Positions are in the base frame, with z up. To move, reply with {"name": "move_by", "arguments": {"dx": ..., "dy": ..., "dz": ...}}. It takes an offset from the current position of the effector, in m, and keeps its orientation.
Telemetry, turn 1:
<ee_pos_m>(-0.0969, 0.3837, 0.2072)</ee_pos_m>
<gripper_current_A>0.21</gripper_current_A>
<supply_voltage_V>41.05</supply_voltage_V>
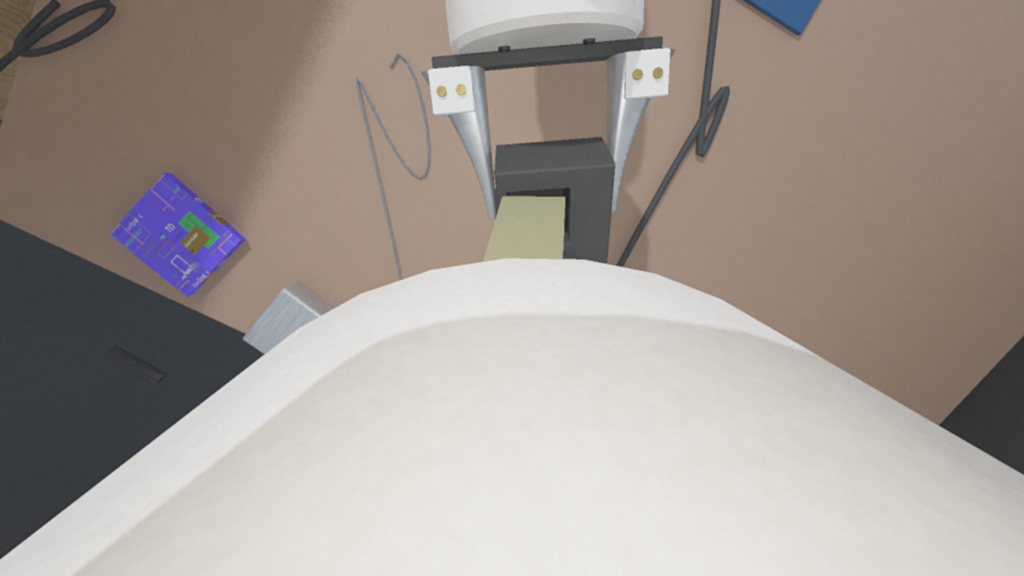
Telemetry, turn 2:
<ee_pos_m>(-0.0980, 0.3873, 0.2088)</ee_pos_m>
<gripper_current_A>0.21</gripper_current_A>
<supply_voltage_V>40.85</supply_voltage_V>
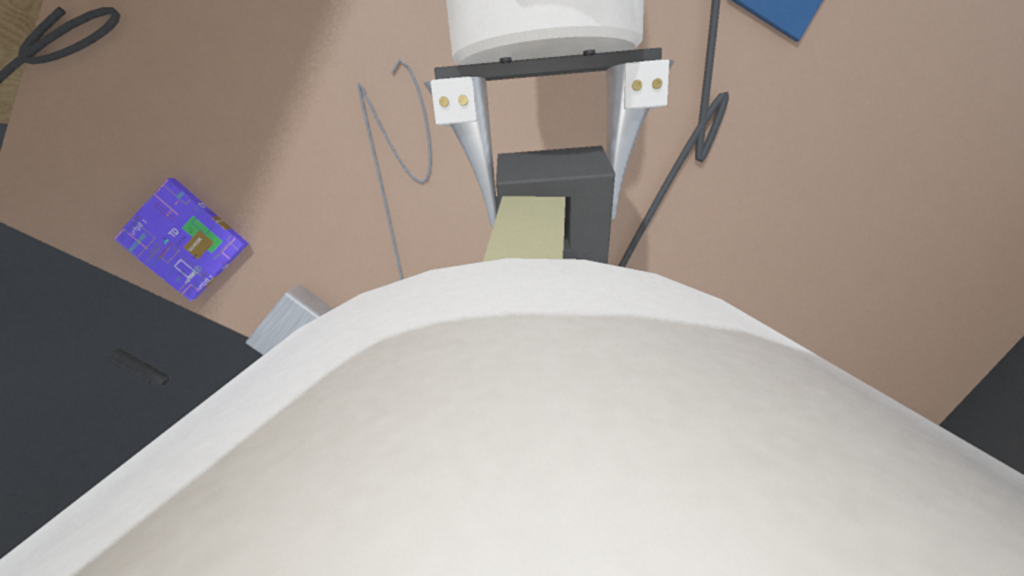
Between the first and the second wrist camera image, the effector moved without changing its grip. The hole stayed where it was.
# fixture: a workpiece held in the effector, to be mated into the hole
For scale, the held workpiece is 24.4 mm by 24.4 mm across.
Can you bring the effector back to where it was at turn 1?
{"name": "move_by", "arguments": {"dx": 0.0011, "dy": -0.0036, "dz": -0.0016}}
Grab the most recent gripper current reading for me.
0.21 A
